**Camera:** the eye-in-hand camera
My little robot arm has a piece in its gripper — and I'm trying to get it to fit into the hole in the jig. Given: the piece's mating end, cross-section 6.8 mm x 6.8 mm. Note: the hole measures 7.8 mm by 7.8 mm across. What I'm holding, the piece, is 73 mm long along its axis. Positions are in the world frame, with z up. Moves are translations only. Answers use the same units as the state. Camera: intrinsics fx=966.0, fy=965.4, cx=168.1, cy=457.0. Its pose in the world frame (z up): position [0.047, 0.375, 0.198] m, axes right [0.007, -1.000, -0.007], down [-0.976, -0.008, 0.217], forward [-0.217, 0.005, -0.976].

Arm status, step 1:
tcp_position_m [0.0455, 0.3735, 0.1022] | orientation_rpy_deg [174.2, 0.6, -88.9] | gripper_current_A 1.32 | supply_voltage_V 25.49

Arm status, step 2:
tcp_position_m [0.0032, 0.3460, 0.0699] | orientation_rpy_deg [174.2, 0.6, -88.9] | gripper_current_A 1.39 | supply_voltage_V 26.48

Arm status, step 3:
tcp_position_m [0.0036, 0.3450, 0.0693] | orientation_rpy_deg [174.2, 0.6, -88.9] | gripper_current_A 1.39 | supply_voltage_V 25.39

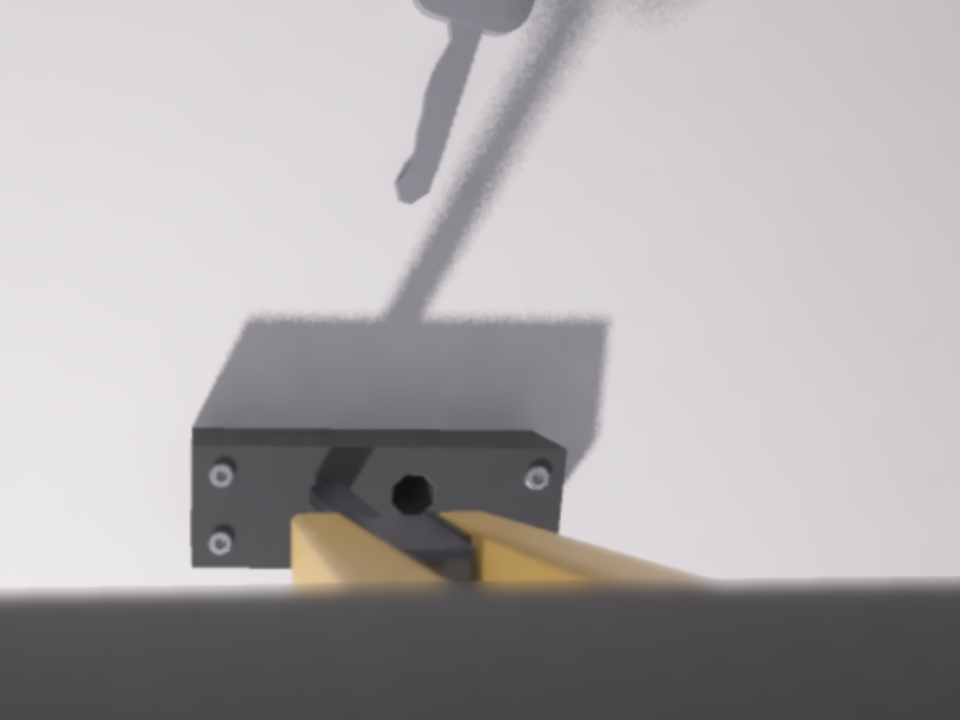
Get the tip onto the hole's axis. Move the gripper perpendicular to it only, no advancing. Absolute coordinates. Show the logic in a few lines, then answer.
Now at [0.0036, 0.3450, 0.0693]
Move by [-0.0002, -0.0167, 0.0000]
x: 0.0036 - 0.0002 = 0.0034
y: 0.3450 - 0.0167 = 0.3283
z: 0.0693 + 0.0000 = 0.0693
Answer: [0.0034, 0.3283, 0.0693]
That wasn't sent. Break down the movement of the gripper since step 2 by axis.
[0.0004, -0.0010, -0.0006]
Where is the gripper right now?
[0.0036, 0.3450, 0.0693]
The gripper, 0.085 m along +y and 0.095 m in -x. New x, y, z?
[-0.0914, 0.4300, 0.0693]
